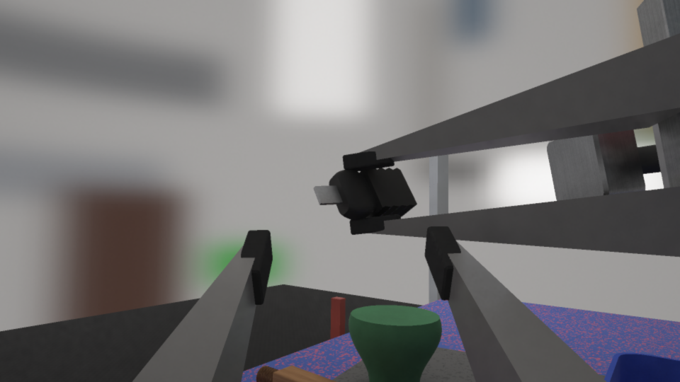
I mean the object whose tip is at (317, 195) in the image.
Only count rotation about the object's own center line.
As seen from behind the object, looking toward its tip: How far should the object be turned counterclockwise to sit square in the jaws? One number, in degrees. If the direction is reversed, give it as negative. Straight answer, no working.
24
